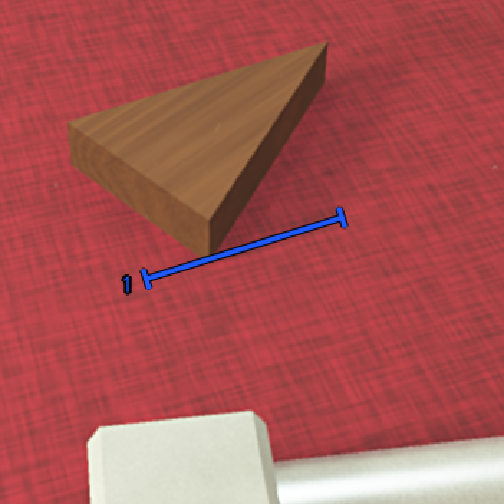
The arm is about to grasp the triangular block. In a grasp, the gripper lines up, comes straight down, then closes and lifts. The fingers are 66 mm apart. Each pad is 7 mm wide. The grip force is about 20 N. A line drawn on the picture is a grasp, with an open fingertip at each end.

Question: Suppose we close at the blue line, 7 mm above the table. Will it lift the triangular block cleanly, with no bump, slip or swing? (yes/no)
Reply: no
